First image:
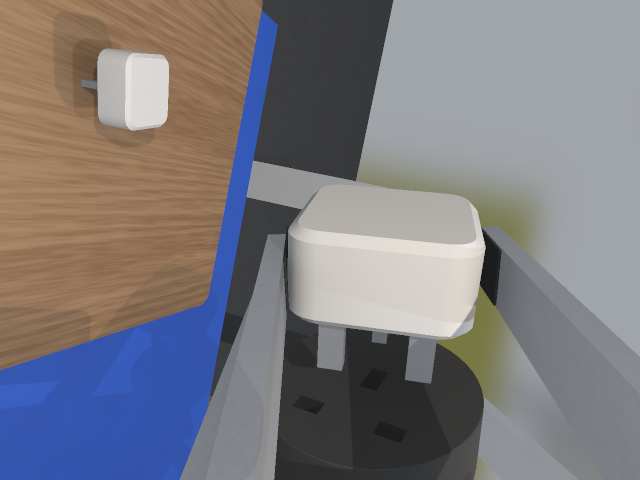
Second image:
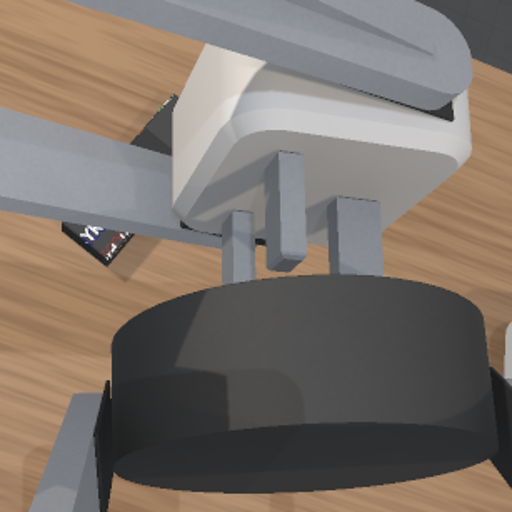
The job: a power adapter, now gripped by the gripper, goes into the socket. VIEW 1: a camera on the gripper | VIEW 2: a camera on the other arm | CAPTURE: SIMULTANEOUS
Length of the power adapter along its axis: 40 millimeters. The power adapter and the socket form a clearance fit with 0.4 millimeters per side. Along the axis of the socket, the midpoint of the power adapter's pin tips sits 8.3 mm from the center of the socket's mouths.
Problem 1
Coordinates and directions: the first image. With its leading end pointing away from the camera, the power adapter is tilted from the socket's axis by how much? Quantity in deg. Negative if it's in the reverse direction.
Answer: -1
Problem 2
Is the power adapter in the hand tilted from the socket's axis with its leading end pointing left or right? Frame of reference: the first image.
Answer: Left
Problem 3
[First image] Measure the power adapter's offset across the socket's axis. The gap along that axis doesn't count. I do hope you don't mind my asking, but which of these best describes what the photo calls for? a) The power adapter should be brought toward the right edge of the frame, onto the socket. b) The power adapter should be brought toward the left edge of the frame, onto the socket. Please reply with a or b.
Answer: b
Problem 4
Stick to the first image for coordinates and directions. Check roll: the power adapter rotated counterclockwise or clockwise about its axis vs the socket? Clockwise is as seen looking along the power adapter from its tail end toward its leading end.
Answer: Counterclockwise
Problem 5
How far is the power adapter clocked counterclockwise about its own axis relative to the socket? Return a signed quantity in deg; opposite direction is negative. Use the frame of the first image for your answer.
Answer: 16
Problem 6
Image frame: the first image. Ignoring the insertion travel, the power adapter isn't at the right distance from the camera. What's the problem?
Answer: It's too far from the camera.
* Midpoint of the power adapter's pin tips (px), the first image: [377, 351]
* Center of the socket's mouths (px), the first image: [363, 395]
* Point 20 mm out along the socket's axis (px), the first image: [364, 329]
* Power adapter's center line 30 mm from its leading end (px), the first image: [386, 248]
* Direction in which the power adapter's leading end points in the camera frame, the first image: [-0.04, 0.92, 0.38]
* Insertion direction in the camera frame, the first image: [0.01, 0.92, 0.39]
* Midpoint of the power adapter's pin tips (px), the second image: [315, 294]
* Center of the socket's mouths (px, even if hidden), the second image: [264, 344]
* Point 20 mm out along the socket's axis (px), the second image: [258, 230]
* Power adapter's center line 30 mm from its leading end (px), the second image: [309, 126]
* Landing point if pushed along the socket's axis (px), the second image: [319, 342]
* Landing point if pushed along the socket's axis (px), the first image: [376, 376]
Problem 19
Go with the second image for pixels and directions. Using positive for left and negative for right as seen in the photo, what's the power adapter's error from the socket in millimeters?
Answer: -8.7 mm
